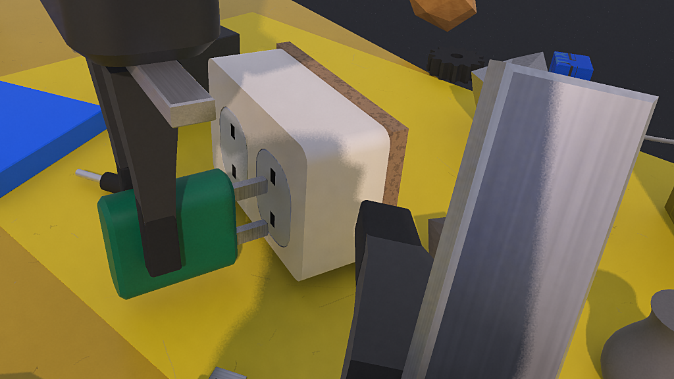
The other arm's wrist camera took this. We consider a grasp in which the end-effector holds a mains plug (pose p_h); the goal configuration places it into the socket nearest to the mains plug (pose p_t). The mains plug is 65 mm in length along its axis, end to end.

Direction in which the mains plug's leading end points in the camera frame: [0.85, -0.25, 0.47]

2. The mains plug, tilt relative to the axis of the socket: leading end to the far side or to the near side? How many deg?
Far side, 1°
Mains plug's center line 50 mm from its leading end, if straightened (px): (147, 238)
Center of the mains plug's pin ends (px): (266, 206)
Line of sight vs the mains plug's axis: 69°
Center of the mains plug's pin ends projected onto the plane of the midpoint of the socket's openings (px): (272, 204)
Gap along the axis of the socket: 3 mm
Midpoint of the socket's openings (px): (272, 198)

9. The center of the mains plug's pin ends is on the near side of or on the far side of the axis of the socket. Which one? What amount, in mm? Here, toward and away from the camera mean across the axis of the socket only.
Far side, 2 mm

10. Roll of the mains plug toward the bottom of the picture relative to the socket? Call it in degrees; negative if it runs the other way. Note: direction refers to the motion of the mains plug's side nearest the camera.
-2
